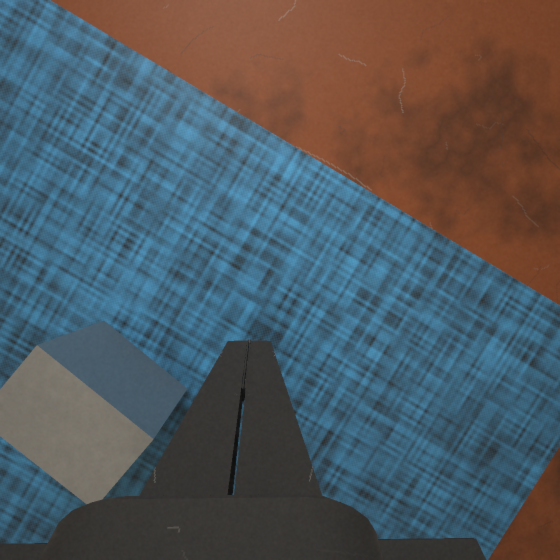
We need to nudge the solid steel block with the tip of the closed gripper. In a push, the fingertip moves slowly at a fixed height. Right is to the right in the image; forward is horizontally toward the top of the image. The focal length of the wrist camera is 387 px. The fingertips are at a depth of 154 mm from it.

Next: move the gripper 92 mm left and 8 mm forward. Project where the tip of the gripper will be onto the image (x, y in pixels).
(14, 327)

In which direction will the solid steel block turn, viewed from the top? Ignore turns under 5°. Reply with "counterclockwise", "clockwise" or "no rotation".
counterclockwise

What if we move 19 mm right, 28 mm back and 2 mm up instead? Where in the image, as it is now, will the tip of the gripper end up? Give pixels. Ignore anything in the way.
(296, 415)

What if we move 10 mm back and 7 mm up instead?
(248, 374)

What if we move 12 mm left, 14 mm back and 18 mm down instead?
(225, 366)

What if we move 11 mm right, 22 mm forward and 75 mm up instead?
(280, 320)

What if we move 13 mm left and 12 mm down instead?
(220, 339)

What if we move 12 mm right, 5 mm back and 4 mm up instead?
(280, 359)
